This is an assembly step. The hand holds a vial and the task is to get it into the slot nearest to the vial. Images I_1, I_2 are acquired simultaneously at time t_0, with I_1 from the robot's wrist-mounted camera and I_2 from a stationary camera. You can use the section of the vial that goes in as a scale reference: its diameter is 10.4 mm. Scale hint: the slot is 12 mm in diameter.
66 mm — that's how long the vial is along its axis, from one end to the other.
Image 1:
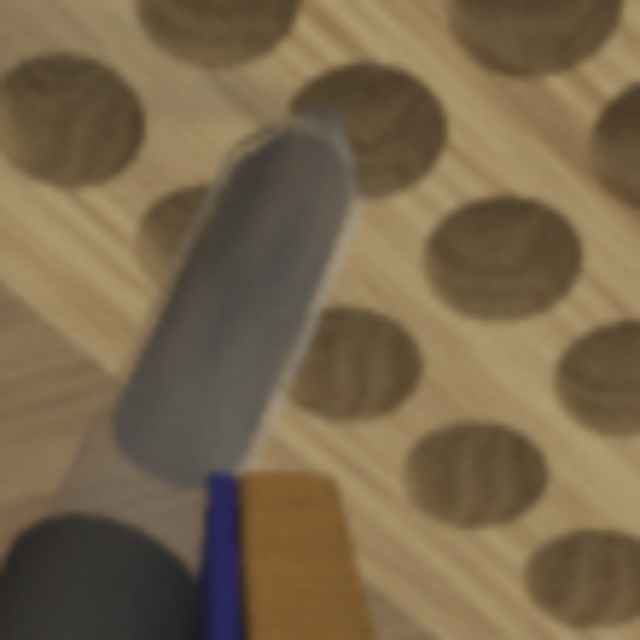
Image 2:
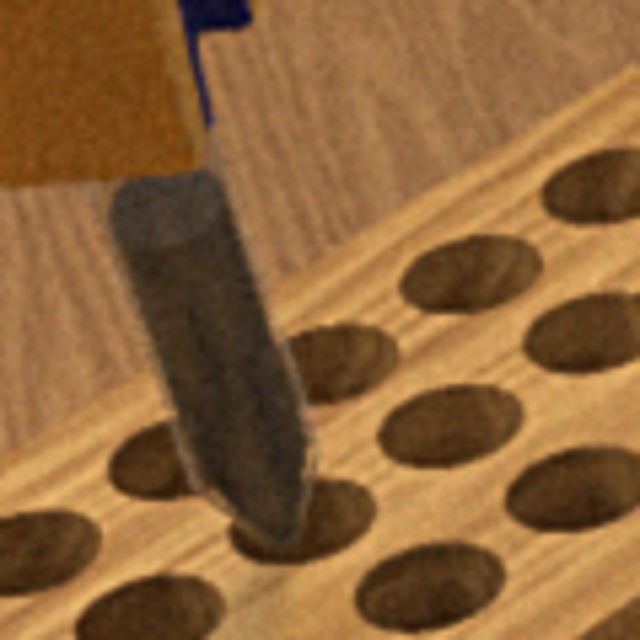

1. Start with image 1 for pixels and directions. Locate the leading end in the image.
[322, 121]
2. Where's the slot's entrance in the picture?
[363, 132]
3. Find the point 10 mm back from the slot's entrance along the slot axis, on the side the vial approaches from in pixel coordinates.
[359, 213]
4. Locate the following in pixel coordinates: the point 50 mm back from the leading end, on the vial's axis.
[113, 575]
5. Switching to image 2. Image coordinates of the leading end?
[283, 540]
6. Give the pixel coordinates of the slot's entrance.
[302, 521]
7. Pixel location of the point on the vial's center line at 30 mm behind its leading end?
[188, 269]
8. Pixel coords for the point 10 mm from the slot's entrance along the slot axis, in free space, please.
[275, 416]
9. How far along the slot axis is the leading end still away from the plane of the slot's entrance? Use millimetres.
0 mm
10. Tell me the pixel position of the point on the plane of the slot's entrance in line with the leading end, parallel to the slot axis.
[284, 545]
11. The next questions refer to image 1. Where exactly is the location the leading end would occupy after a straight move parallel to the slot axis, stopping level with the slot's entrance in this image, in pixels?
[323, 118]
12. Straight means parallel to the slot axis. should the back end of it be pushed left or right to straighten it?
right
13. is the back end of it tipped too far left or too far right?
left
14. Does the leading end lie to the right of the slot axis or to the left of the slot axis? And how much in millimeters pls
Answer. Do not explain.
Left, 3 mm
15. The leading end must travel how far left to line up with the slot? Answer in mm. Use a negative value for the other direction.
-3
